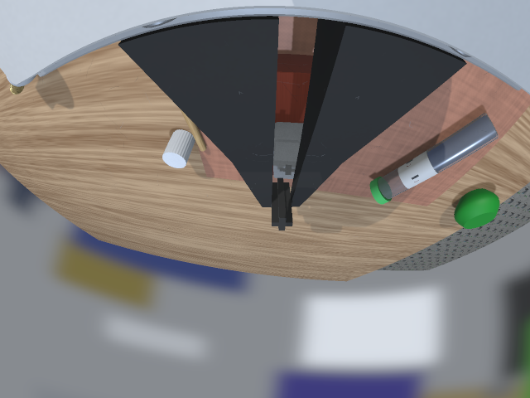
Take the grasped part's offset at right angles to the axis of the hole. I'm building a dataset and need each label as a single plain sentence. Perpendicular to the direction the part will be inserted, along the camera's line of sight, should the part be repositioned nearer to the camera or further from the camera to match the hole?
It should be repositioned further from the camera.
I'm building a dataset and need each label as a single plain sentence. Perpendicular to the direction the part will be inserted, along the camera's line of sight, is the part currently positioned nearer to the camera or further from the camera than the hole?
It is positioned nearer to the camera.
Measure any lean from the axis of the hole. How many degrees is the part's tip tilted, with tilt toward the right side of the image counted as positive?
-6°
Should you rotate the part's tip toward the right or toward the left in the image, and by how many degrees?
Toward the right, 6°
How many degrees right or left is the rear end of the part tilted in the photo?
6° right.
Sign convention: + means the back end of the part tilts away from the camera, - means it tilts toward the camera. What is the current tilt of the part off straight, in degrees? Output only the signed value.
-14
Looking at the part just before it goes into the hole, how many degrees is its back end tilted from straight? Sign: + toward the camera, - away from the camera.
+14°
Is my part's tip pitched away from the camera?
Yes.
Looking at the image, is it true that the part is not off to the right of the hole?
Yes
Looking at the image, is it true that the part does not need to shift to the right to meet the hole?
No
